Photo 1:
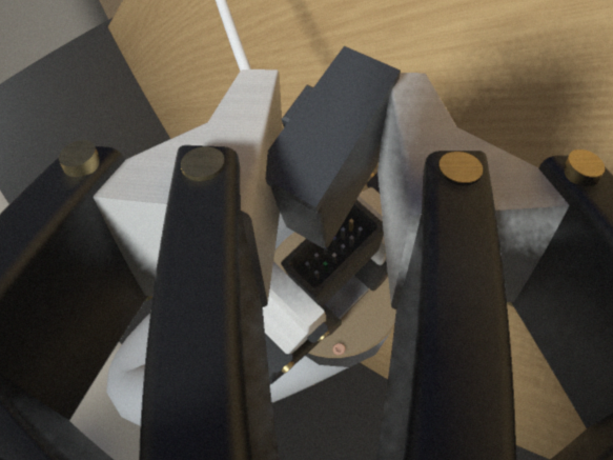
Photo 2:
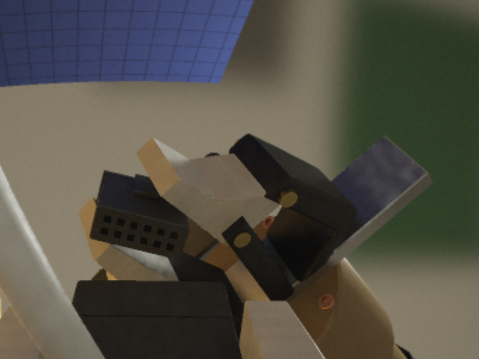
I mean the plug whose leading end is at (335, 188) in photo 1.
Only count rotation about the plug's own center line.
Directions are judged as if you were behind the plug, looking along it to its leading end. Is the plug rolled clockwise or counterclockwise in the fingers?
clockwise
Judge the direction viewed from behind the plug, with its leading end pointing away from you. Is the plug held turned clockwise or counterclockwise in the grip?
clockwise
